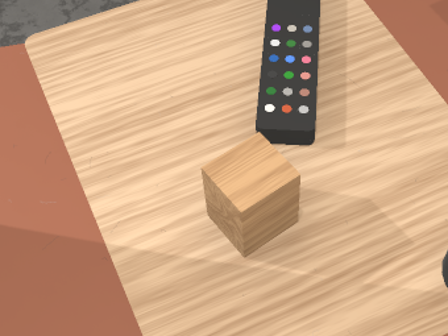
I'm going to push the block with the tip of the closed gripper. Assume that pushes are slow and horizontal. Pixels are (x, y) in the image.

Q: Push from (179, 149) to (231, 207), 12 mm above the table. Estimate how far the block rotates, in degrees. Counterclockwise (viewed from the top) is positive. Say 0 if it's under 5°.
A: 51
